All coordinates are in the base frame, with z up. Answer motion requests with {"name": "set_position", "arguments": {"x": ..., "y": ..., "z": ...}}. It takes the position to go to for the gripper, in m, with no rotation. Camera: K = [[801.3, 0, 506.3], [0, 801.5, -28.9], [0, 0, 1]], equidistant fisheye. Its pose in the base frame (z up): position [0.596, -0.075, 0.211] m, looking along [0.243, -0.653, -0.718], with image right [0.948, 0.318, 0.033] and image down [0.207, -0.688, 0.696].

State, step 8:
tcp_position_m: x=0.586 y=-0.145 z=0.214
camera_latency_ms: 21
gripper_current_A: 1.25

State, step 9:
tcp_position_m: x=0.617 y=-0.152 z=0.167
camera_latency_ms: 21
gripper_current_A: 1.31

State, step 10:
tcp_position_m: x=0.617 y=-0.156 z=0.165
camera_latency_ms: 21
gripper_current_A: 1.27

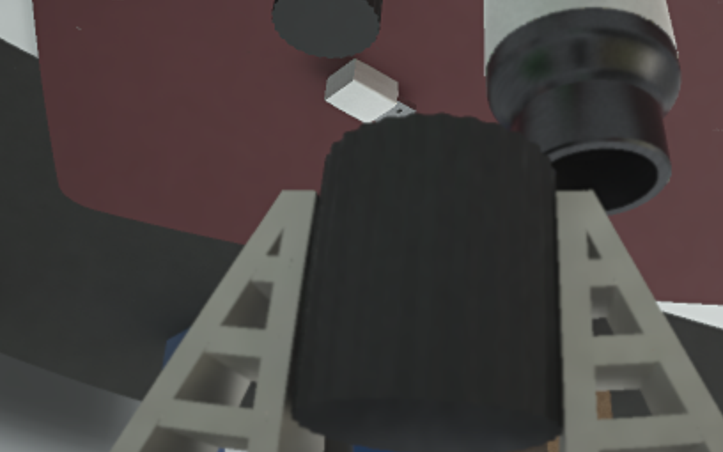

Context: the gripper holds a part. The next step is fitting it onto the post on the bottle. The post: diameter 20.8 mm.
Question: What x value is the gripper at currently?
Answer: 0.617 m
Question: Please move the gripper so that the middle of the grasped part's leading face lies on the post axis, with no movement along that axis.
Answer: {"name": "set_position", "arguments": {"x": 0.639, "y": -0.160, "z": 0.165}}
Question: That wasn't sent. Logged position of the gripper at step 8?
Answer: x=0.586 y=-0.145 z=0.214
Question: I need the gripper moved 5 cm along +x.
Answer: {"name": "set_position", "arguments": {"x": 0.667, "y": -0.156, "z": 0.165}}
